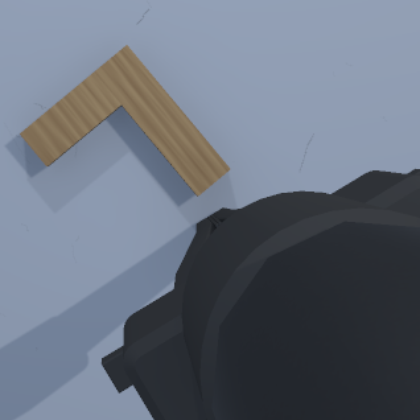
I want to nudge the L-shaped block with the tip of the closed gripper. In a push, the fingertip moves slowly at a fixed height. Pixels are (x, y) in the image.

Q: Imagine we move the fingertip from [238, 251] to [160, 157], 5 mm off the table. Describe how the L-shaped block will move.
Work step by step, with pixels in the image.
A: In the image, it goes mostly up.
The center of mass is at [128, 120].
The push's line passes through the center of mass.
Pushing up, through the center of mass, slides it with almost no turn.
Answer: It slides along with almost no turn.
